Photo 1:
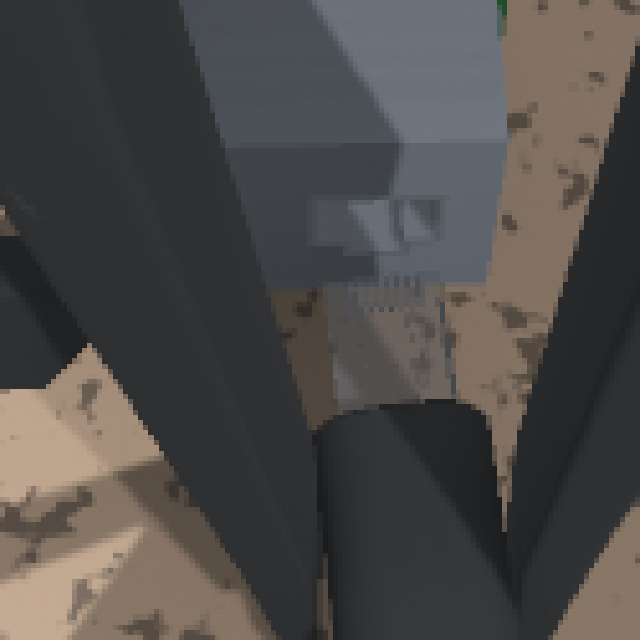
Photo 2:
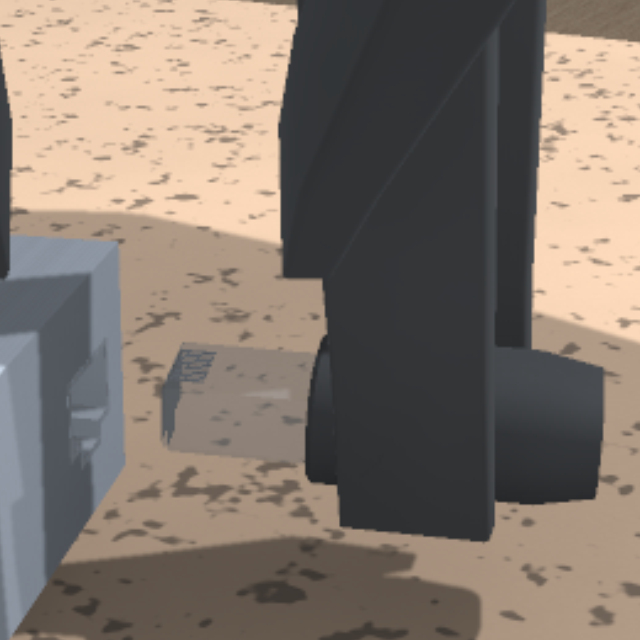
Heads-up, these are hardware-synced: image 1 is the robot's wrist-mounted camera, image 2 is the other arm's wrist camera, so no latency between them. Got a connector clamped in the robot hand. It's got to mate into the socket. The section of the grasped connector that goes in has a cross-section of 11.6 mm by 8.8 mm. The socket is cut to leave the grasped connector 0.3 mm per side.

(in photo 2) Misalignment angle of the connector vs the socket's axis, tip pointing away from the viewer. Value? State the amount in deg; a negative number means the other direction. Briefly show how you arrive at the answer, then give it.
If it were straight, the connector would be seen about 76° from end-on
It's seen about 80° from end-on
Its back end leans 80 - 76 = 4° away from the viewer, so its tip points toward the viewer
Answer: -4
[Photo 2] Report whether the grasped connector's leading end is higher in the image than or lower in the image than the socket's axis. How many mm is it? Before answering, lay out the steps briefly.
Tip at x=171, y=392, socket at x=89, y=398
Gap along the axis ≈ 9.0 mm
Pushed straight in, it lands at x=88, y=385
Its miss has a component of 13.1 px toward the top of the picture
Scale that way ≈ 9.51 px/mm
Offset = 13.1 / 9.51 = 1.4 mm
Answer: higher, 1.4 mm
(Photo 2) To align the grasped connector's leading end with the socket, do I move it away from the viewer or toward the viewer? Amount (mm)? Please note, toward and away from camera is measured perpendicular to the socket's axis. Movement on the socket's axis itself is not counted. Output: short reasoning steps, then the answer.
Photo 2: tip at x=171, y=392, socket at x=89, y=398
Photo 1: tip at x=381, y=290, socket at x=377, y=220
Let g be the gap along the axis, d the offset away from photo 2's camera, and s the offset downward in photo 2
s ≈ -1.4 mm
In photo 2 it looks 8.5 mm out along the axis: 0.96 g + 0.28 d = 8.5
In photo 1 it looks 0.1 mm across the axis (right is positive): 0.89 d - 0.45 s = 0.1
Solving: g = 9.0 mm, d = -0.6 mm
Answer: away, 0.6 mm
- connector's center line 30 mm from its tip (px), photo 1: x=418, y=573
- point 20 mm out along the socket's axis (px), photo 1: x=387, y=396
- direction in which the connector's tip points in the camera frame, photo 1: [-0.12, -0.96, 0.26]
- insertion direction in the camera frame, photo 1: [-0.06, -0.95, 0.30]
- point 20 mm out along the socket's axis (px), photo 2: x=275, y=415
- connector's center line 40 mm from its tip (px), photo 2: x=563, y=429
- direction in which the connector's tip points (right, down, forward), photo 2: [-0.98, -0.08, 0.19]
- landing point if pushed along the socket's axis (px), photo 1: x=377, y=212
